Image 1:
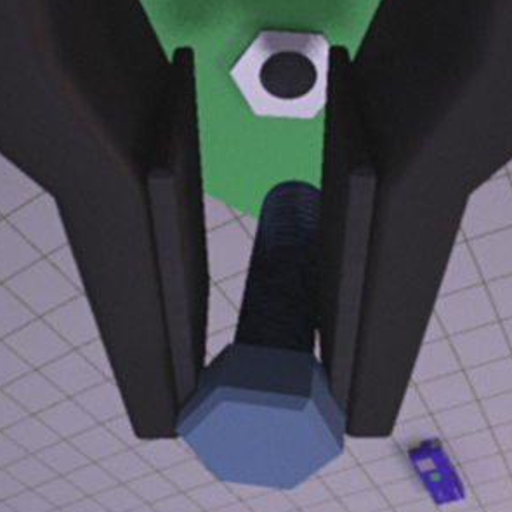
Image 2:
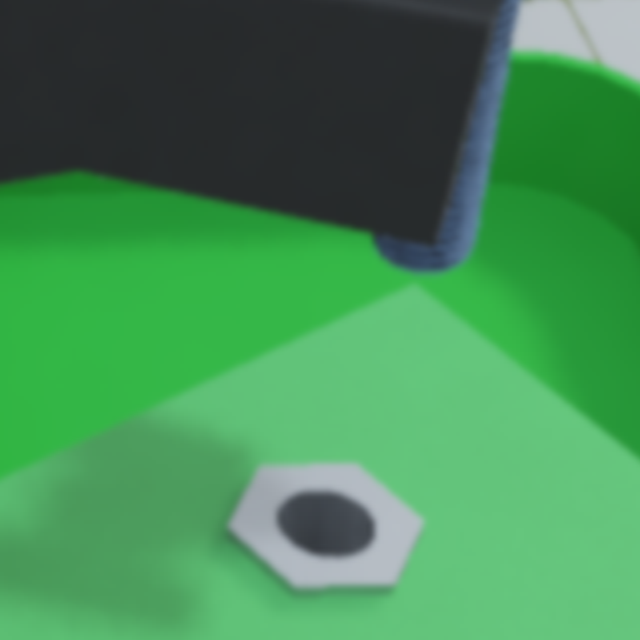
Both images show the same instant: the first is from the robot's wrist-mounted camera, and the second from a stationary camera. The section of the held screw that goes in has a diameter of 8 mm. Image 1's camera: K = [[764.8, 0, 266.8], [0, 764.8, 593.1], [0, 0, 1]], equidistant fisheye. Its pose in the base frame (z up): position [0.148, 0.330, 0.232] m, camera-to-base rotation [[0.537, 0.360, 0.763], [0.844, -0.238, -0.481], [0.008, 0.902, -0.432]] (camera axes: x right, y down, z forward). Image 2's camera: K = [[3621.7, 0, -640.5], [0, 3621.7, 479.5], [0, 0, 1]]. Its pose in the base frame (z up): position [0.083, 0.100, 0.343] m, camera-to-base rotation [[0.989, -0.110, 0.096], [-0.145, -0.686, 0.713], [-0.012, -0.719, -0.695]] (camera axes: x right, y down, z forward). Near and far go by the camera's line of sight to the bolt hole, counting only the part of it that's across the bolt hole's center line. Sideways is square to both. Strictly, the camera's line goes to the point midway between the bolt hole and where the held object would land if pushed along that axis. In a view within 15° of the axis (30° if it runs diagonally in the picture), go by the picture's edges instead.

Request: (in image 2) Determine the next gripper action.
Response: Tilt the held screw's back end 2.5° right and 6.7° farther from the camera, pivoting on its tip. Move the held screw 2.0 mm left. Then guide it straight in.
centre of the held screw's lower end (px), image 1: [296, 206]
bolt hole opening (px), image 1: [288, 75]
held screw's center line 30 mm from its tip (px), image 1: [267, 389]
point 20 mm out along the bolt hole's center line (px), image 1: [292, 141]
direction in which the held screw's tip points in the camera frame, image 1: [0.11, -0.88, 0.46]
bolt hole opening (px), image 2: [326, 523]
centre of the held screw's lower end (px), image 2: [421, 241]
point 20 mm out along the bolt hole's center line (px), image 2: [368, 348]
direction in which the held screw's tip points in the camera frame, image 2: [0.09, 0.65, 0.76]
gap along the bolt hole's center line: 32.0 mm
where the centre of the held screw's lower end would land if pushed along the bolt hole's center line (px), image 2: [349, 529]
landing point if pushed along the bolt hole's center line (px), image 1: [288, 87]
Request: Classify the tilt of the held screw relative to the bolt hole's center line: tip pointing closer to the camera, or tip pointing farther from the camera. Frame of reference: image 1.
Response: farther
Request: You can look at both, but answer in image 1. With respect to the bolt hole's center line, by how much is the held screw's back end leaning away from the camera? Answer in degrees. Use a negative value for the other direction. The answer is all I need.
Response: -2.6
